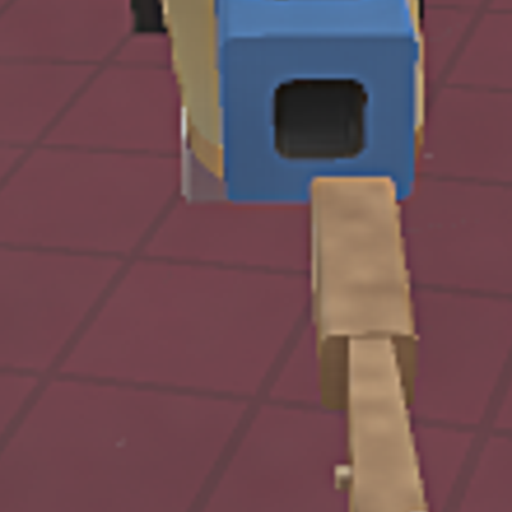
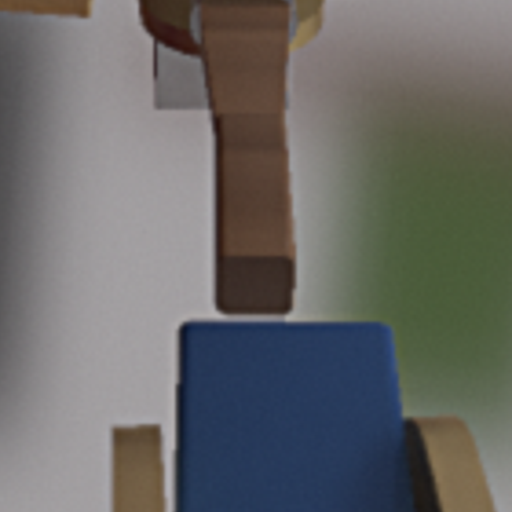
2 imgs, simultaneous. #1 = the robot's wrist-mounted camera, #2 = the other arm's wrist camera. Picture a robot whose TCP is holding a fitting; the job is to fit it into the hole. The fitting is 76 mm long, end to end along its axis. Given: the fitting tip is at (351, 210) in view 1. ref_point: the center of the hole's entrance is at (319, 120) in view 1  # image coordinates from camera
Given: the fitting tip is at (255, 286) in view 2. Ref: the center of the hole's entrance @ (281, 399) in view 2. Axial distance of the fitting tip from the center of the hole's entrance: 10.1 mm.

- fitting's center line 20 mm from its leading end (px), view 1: (369, 382)
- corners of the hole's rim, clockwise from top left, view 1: (274, 81), (365, 80), (363, 157), (275, 159)
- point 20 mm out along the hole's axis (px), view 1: (341, 269)
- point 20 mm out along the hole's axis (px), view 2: (272, 219)
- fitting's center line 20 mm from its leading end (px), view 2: (249, 136)
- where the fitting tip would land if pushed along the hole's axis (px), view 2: (258, 383)
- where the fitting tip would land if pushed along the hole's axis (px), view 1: (339, 138)

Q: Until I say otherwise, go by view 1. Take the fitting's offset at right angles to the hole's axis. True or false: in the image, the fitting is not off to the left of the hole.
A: True

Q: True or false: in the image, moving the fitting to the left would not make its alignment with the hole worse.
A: True

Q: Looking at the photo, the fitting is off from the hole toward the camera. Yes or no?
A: No

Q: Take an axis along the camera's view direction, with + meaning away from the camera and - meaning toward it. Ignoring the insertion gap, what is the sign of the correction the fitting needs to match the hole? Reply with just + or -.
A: -

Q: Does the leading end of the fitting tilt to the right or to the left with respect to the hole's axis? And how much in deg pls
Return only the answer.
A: right, 1°
